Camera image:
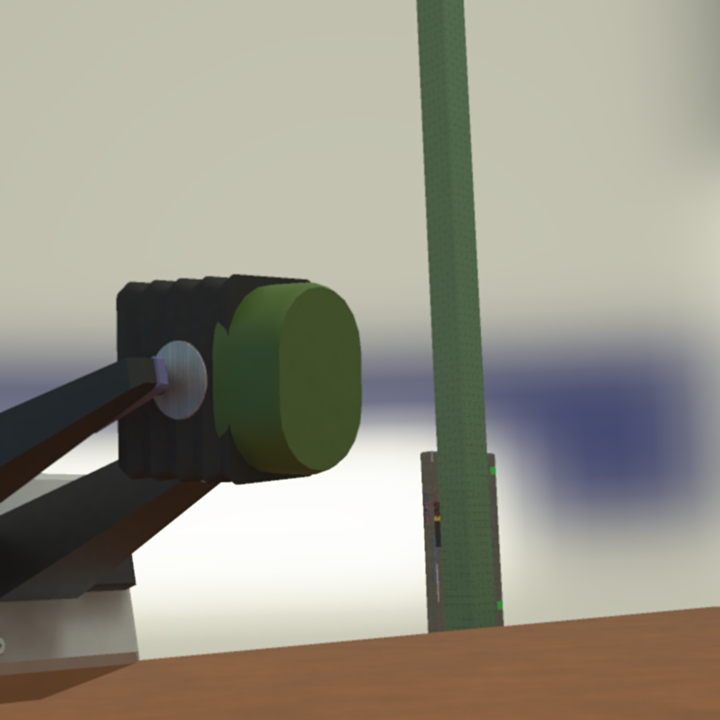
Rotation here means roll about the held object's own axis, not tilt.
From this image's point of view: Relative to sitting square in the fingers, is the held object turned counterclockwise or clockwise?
Counterclockwise

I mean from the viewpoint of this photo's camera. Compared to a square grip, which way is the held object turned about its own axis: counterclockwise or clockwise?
Counterclockwise

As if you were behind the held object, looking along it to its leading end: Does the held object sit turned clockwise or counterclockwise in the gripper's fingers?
Clockwise

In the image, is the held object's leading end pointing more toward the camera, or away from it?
Toward

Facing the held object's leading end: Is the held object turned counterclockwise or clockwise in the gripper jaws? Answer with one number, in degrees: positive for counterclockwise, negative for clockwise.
5
